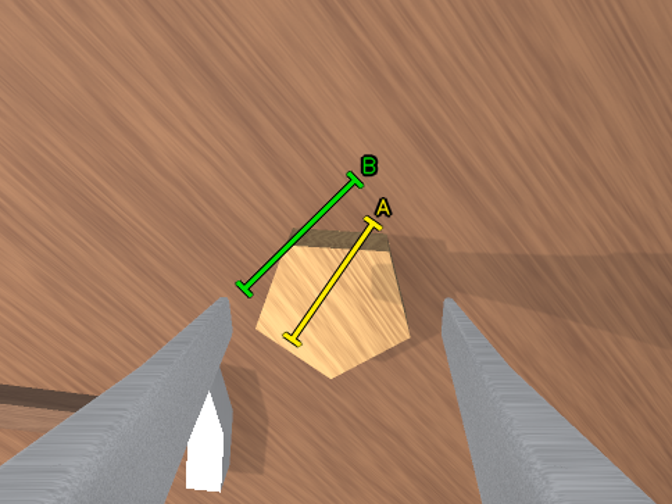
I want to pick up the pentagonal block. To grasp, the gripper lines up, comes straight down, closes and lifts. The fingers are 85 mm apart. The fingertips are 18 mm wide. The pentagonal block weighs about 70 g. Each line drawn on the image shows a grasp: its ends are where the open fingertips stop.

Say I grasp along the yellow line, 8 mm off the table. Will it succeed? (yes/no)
yes
